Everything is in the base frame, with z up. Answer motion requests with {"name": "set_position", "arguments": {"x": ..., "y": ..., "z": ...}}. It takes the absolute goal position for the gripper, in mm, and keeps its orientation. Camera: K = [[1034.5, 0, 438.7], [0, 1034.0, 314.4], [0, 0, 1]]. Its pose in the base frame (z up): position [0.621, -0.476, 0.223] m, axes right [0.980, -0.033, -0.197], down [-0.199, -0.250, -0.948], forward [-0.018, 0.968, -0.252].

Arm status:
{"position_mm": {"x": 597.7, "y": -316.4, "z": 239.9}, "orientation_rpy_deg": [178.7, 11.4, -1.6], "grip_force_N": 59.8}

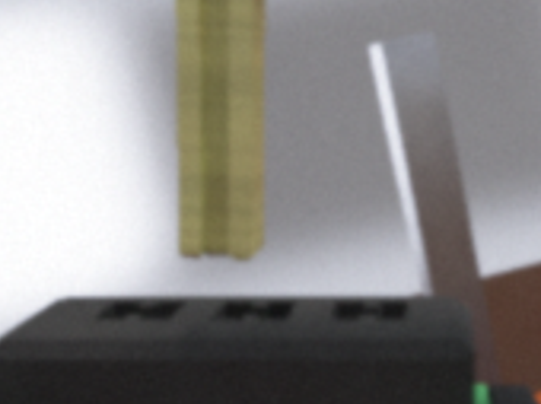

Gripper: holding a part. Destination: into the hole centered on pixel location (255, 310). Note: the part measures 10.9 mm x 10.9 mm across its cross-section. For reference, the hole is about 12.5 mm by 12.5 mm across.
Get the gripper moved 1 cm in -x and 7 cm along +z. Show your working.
Now at {"x": 597.7, "y": -316.4, "z": 239.9}
Move by {"x": -10.0, "y": 0.0, "z": 70.0}
x: 597.7 - 10.0 = 587.7
y: -316.4 + 0.0 = -316.4
z: 239.9 + 70.0 = 309.9
=> {"name": "set_position", "arguments": {"x": 587.7, "y": -316.4, "z": 309.9}}
